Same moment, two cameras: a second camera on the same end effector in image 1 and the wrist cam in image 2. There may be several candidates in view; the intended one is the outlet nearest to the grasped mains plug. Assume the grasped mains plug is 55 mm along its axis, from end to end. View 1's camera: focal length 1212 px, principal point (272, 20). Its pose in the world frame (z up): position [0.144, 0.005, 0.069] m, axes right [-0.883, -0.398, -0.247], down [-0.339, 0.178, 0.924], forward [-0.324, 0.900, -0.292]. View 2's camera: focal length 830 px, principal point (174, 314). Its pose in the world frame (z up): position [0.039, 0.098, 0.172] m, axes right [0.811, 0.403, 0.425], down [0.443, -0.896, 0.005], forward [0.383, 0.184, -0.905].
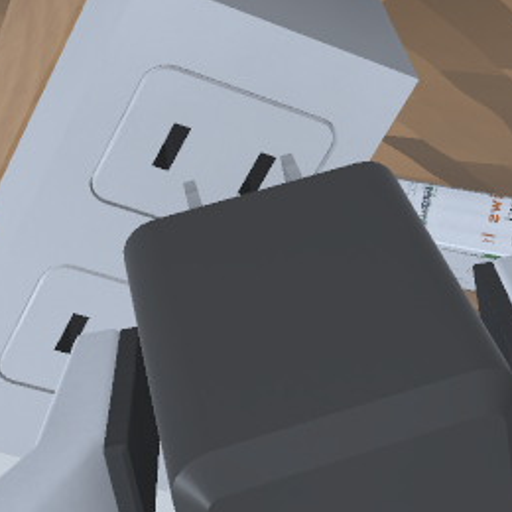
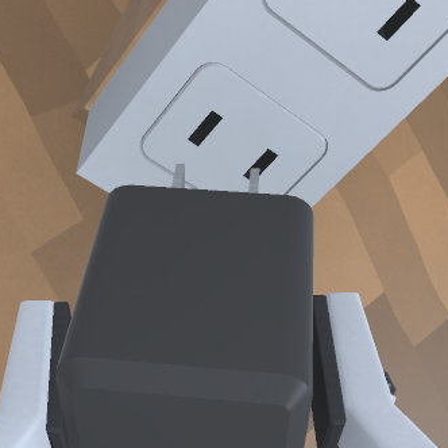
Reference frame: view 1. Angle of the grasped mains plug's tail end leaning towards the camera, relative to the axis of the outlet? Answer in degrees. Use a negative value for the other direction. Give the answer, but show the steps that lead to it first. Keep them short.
Leading end at (241, 186)
50 mm back along its center line: (352, 480)
If it were straight, that would be at (306, 507)
The difference has a component of 14.6 px closer to the camera
At about 7.53 px/mm, that's 14.6 / 7.53 = 1.9 mm
Its tail end leans asin(1.9 / 50) = 2° that way, so its leading end points farther from the camera
So: 2
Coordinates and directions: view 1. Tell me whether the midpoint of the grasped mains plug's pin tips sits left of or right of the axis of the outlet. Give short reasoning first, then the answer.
Leading end at (241, 186), outlet at (214, 161)
Gap along the axis ≈ 8.5 mm
Pushed straight in, it lands at (233, 149)
Its miss has a component of 21.0 px right
Scale that way ≈ 7.5 px/mm
Offset = 21.0 / 7.5 = 2.8 mm
So: Right
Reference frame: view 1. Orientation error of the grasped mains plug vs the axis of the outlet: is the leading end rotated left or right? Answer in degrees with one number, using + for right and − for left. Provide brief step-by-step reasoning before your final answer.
Leading end at (241, 186)
50 mm back along its center line: (352, 480)
If it were straight, that would be at (306, 507)
The difference has a component of 50.4 px right
At about 10.98 px/mm, that's 50.4 / 10.98 = 4.6 mm
Its tail end leans asin(4.6 / 50) = 5° that way, so its leading end points left
So: -5
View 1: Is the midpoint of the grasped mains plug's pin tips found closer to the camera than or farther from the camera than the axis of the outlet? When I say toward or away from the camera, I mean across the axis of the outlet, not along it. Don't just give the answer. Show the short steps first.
View 1: leading end at (241, 186), outlet at (214, 161)
View 2: leading end at (217, 179), outlet at (233, 147)
Let g be the gap along the axis, d the offset away from view 1's camera, and s the offset to the right in view 1
s ≈ 2.8 mm
In view 1 it looks 3.7 mm out along the axis: 0.57 g + 0.82 d - 0.01 s = 3.7
In view 2 it looks 5.3 mm out along the axis: 0.53 g - 0.84 d - 0.09 s = 5.3
Solving: g = 8.4 mm, d = -1.3 mm
So: Closer
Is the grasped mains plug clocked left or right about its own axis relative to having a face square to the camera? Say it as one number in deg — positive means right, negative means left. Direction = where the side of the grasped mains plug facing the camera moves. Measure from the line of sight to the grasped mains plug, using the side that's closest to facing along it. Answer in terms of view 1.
7
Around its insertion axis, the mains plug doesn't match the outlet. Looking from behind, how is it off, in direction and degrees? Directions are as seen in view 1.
Counter-clockwise by 36°
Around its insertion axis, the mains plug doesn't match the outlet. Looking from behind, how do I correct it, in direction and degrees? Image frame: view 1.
Clockwise by 36°
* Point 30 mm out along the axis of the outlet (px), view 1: (241, 313)
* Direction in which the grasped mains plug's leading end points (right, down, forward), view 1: [-0.23, -0.41, 0.88]
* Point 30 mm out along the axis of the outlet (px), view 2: (237, 253)
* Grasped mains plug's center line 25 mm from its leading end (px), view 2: (203, 277)
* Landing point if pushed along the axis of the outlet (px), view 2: (217, 153)
